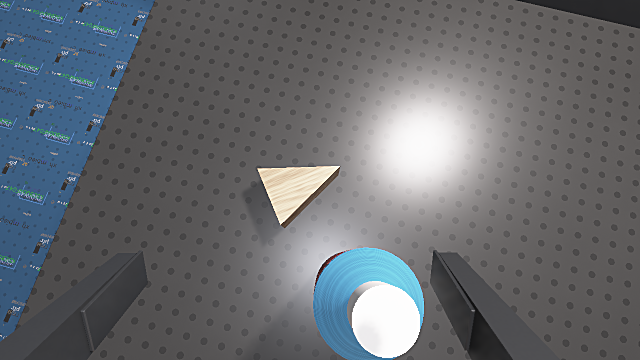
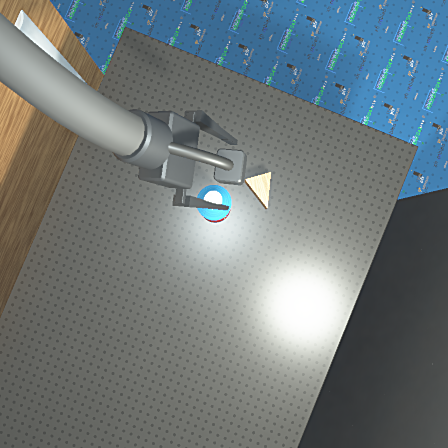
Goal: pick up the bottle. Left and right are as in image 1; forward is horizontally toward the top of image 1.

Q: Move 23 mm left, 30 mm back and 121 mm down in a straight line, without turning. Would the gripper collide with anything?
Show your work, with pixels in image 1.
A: Path of the gripper's tip: (288, 266) to (267, 308)
Height above the table: 206 mm to 85 mm
After 31 mm, a finger hits the bottle at (395, 295).
Answer: Yes.
